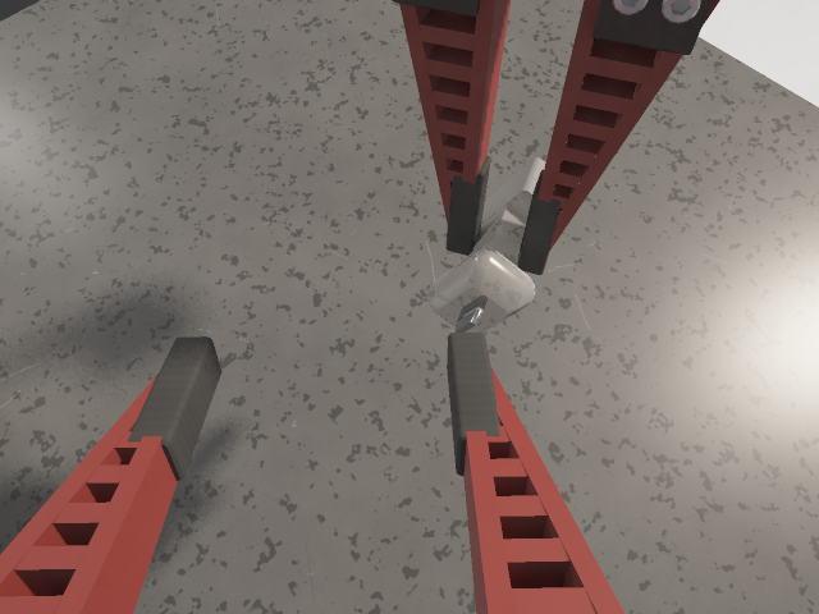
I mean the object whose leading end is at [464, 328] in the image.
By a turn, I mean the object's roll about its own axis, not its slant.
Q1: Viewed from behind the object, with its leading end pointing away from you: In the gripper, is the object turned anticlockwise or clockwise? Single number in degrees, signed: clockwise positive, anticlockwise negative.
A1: -32

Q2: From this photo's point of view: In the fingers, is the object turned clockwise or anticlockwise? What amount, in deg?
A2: clockwise, 32 degrees
